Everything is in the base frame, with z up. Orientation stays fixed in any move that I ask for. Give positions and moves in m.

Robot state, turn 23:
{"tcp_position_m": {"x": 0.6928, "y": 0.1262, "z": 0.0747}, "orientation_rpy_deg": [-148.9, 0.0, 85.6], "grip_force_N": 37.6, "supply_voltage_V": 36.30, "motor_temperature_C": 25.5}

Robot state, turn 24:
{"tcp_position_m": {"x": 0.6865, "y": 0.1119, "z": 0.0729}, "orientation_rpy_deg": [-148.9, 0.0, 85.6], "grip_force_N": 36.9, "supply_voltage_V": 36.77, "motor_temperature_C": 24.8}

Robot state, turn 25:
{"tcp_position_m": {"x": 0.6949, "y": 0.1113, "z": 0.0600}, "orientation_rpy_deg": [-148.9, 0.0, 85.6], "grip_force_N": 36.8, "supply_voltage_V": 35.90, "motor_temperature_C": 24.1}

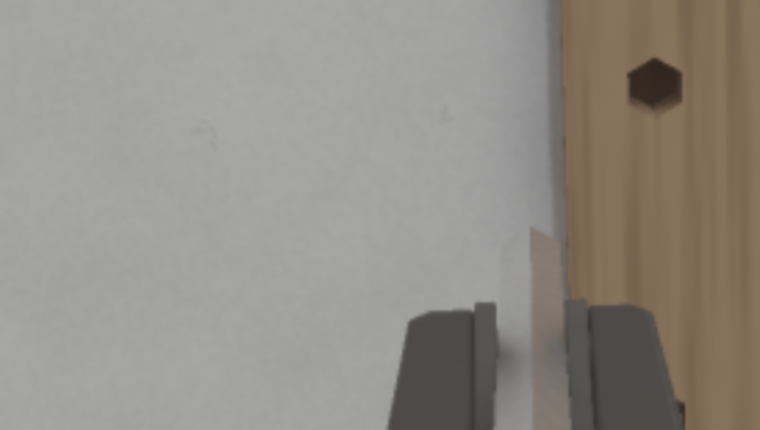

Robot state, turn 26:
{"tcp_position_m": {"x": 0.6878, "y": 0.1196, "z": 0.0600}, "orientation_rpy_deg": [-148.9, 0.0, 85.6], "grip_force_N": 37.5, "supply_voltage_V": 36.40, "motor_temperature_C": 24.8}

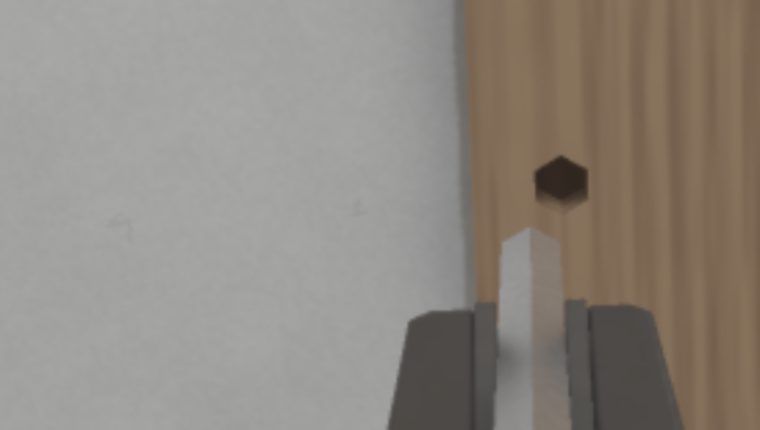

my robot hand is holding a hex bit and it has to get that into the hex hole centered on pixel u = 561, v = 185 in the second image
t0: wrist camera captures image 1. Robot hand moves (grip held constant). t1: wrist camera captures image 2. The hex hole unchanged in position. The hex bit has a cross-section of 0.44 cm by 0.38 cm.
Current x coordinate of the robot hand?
0.6878
